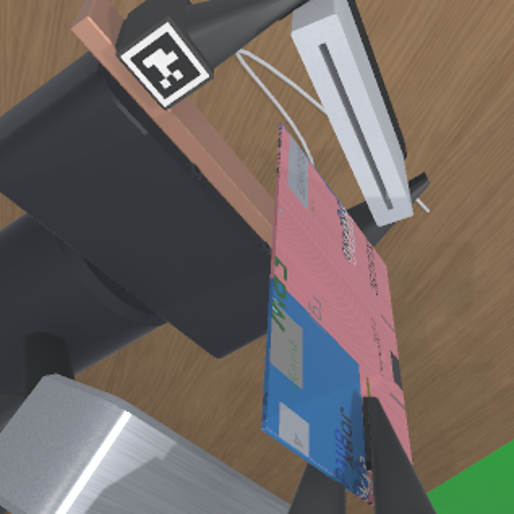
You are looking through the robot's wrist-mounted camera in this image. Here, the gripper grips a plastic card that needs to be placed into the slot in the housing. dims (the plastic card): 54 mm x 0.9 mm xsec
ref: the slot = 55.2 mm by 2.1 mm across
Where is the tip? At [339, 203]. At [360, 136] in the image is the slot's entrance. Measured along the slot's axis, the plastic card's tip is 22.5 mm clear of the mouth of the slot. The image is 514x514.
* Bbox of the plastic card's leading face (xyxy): [282, 127, 384, 263]
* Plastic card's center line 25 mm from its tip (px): [342, 264]
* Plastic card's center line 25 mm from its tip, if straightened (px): [341, 264]
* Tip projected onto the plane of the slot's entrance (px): [337, 158]

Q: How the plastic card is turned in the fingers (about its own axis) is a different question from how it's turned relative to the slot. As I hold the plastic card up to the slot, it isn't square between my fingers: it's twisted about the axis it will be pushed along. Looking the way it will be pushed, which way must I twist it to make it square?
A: Clockwise

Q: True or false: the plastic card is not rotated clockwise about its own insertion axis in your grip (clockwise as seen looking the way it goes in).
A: True

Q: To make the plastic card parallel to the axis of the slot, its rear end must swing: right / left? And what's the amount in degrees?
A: 1 deg left

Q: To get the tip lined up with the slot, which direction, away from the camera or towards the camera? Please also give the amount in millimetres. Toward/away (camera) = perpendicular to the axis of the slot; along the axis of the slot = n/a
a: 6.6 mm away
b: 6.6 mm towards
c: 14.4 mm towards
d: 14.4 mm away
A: b

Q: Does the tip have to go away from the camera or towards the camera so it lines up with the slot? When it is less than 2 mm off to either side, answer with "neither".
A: Towards

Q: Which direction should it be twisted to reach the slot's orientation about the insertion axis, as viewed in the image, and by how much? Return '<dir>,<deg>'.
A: clockwise,9

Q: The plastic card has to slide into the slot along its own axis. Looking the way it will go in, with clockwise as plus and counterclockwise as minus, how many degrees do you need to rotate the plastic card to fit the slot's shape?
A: +9°

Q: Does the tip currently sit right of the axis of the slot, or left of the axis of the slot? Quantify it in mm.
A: 7.2 mm left

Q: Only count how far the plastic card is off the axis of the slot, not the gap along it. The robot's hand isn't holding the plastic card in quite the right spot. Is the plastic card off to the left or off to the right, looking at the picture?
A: It's off to the left.
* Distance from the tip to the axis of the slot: 9.7 mm
